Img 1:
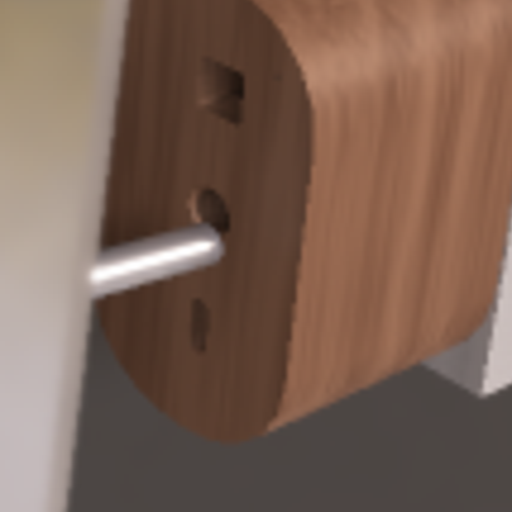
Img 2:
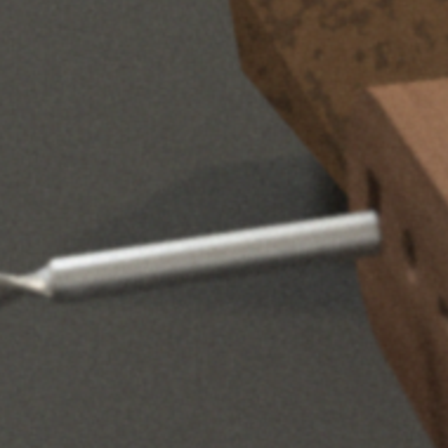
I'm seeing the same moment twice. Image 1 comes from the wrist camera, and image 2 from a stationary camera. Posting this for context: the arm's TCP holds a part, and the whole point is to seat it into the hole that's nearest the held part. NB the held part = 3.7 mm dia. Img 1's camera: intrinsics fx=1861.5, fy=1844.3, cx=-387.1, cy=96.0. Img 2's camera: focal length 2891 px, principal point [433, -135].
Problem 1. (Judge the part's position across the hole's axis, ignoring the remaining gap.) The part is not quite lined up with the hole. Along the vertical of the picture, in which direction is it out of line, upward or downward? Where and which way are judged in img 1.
Downward

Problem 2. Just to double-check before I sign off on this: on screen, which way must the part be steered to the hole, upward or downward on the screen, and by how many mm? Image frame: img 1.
Upward, 2.4 mm

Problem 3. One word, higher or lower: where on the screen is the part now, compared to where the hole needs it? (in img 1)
lower

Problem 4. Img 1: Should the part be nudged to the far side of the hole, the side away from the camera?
Yes

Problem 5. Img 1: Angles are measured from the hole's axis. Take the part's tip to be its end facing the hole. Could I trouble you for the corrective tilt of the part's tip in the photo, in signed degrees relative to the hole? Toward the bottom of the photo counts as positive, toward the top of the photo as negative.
-5.0°

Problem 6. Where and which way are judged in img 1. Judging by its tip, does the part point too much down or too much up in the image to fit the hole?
down

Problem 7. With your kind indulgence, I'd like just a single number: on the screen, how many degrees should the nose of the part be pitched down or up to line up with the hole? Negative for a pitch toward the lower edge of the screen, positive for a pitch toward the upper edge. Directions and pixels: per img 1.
+5.0°
